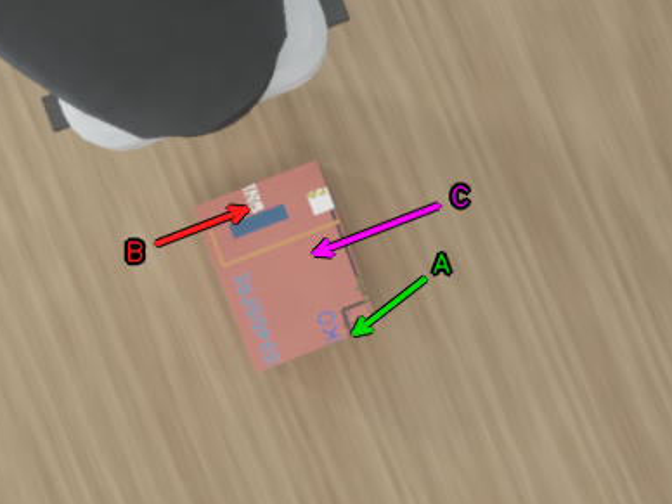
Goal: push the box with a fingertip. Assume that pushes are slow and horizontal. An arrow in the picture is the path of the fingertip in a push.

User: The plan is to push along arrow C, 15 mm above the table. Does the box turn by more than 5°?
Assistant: No.
